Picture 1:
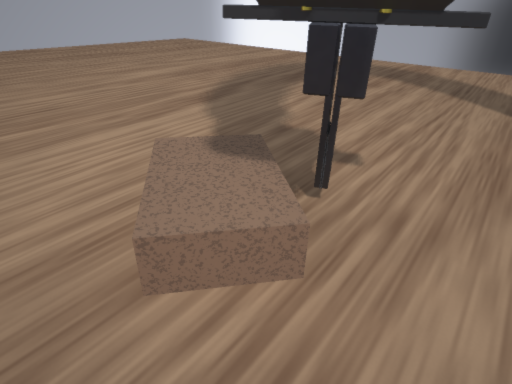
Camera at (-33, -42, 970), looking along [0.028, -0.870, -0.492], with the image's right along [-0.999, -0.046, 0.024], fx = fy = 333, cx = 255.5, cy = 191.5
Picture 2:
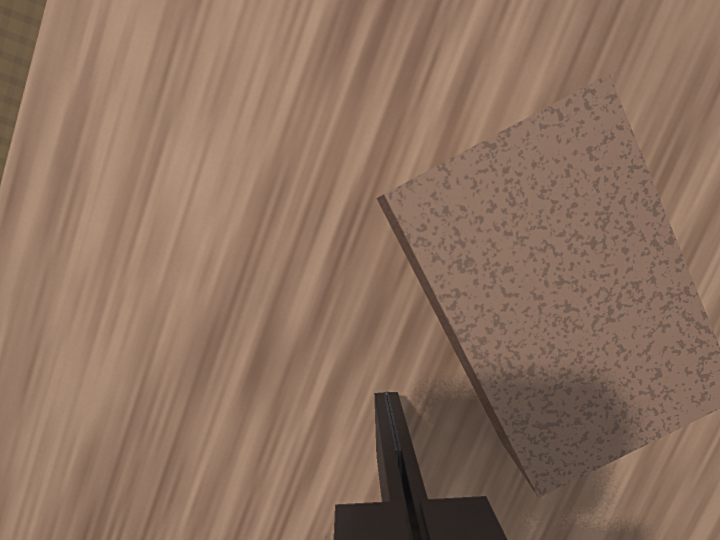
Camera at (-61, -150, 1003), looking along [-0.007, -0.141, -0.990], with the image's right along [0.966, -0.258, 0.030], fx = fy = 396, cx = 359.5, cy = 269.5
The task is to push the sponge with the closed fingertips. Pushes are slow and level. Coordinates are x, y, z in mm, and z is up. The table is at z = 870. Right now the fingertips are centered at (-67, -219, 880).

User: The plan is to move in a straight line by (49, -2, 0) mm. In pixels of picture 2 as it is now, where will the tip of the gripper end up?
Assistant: (530, 390)

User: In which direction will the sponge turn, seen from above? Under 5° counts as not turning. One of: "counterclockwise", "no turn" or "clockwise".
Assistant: counterclockwise

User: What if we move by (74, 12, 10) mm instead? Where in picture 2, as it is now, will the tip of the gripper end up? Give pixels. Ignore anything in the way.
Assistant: (617, 341)

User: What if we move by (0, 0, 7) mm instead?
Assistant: (388, 434)

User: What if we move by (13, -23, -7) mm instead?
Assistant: (436, 460)

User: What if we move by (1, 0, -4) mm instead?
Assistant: (387, 416)

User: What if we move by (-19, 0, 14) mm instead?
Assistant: (330, 464)
